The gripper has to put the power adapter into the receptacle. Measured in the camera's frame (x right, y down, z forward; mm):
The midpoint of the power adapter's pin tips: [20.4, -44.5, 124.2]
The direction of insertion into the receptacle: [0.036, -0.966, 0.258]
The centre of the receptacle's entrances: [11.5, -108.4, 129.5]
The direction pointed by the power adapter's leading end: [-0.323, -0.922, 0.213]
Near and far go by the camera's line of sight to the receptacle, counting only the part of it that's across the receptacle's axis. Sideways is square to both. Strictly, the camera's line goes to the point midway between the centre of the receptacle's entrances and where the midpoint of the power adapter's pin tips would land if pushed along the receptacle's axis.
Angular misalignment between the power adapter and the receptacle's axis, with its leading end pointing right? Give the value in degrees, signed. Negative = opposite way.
-21
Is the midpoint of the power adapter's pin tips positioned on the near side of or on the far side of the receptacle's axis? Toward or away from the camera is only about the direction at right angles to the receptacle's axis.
far side
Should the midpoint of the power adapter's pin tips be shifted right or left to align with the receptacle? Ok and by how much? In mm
left, 9.8 mm
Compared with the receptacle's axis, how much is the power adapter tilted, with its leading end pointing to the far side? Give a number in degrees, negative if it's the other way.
-4
